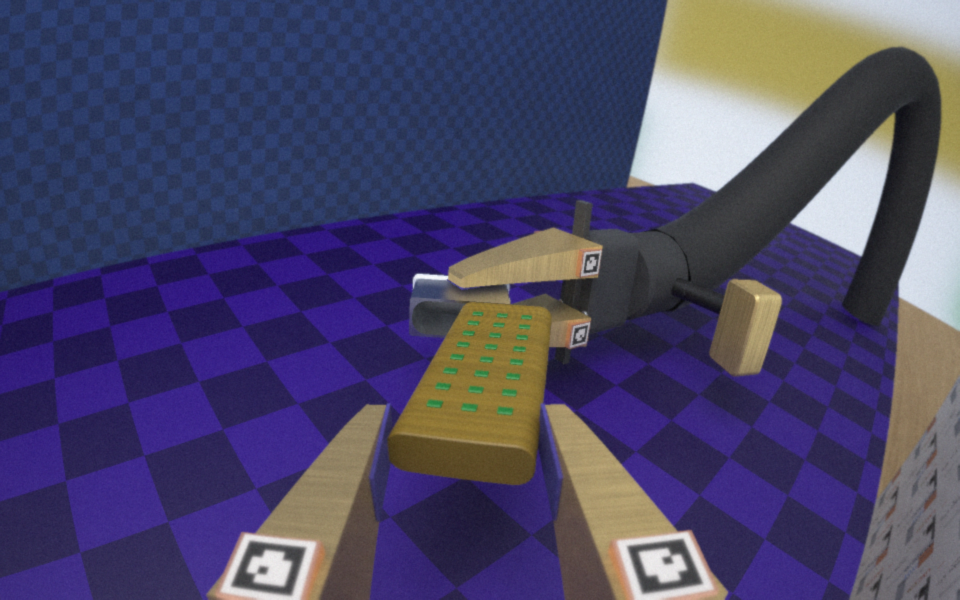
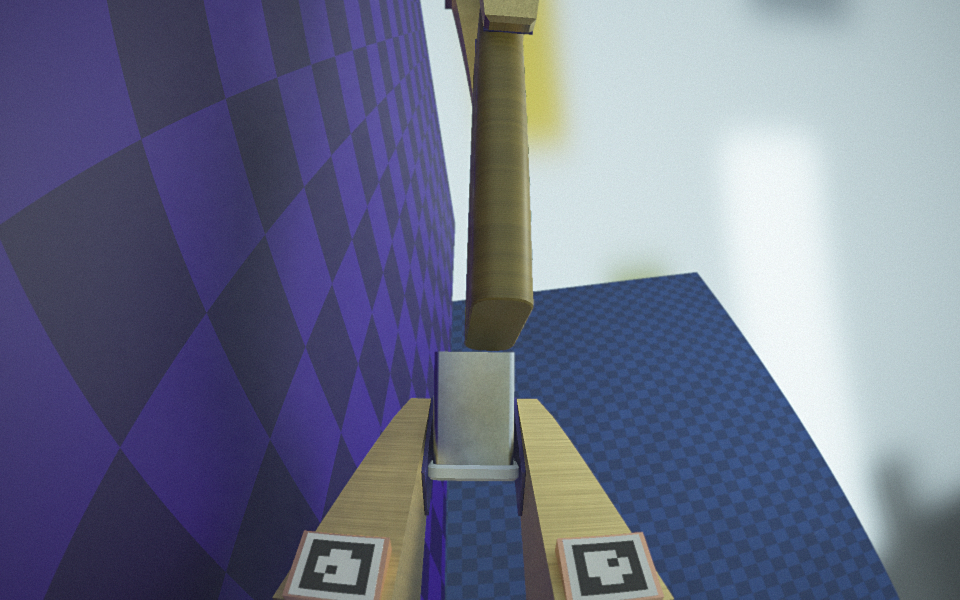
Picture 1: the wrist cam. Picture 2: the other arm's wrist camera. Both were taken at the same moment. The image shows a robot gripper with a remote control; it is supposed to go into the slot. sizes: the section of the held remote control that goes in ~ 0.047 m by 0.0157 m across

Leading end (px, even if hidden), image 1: [505, 318]
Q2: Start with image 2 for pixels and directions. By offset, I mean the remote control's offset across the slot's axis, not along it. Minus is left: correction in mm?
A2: -5.9 mm
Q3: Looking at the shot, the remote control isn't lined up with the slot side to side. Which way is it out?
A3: Right
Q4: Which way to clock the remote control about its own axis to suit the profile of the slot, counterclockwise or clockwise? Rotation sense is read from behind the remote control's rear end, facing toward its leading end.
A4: Clockwise
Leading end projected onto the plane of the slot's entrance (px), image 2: [494, 353]
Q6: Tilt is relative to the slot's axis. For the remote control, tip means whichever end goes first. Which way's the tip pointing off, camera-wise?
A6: Toward the camera.
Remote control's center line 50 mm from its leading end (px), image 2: [495, 181]
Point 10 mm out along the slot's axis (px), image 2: [475, 327]
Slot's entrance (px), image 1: [459, 320]
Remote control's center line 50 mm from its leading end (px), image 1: [491, 361]
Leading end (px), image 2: [494, 329]
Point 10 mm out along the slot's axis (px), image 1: [459, 327]
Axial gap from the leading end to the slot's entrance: 6.7 mm
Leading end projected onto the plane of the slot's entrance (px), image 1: [505, 313]
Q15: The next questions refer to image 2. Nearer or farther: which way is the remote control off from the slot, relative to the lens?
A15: Nearer
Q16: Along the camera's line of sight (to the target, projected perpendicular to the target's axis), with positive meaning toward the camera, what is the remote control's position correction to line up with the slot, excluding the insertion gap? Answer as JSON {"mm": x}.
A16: {"mm": -23.5}
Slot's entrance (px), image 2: [475, 357]
